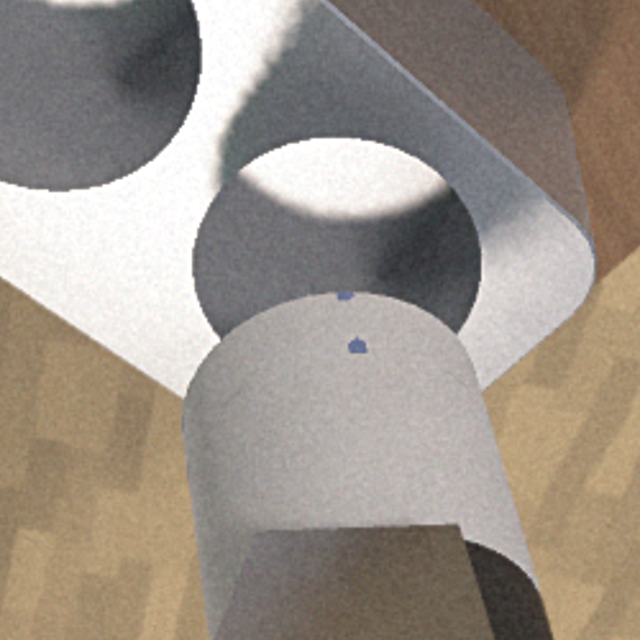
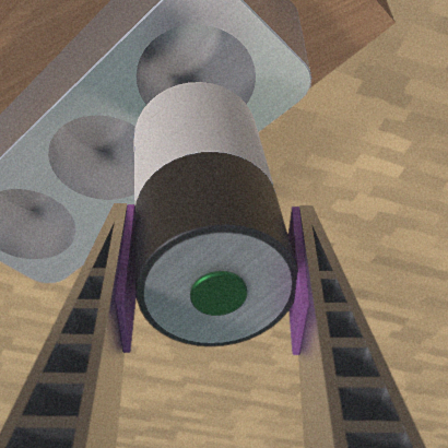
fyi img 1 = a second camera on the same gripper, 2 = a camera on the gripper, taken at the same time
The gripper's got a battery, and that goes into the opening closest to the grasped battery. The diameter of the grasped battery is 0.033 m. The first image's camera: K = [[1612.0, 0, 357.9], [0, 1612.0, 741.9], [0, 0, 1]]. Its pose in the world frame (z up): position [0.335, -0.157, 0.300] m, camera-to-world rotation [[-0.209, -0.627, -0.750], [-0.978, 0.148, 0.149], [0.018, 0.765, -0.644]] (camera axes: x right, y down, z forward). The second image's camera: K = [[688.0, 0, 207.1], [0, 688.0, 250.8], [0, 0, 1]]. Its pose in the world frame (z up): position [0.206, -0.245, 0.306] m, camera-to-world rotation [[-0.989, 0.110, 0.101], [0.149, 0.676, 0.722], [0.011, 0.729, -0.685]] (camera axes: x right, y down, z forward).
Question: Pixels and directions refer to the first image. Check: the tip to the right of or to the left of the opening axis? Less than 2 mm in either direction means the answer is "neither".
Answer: neither

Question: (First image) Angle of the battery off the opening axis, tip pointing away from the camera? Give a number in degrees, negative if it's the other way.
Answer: -4.0

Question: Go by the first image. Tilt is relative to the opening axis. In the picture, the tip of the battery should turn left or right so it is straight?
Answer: right
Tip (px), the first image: (330, 412)
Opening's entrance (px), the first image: (337, 273)
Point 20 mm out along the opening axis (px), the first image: (338, 375)
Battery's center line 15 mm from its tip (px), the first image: (350, 509)
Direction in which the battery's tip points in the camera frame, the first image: [-0.15, -0.80, 0.58]
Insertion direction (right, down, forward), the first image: [-0.02, -0.76, 0.64]
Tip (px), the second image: (195, 138)
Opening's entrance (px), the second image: (196, 79)
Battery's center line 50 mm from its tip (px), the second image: (213, 256)
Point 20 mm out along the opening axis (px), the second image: (196, 120)
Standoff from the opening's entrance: 27 mm
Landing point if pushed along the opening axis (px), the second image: (195, 82)
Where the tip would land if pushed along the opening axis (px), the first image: (328, 272)

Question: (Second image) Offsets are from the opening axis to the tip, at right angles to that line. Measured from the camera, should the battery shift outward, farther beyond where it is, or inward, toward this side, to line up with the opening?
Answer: Inward
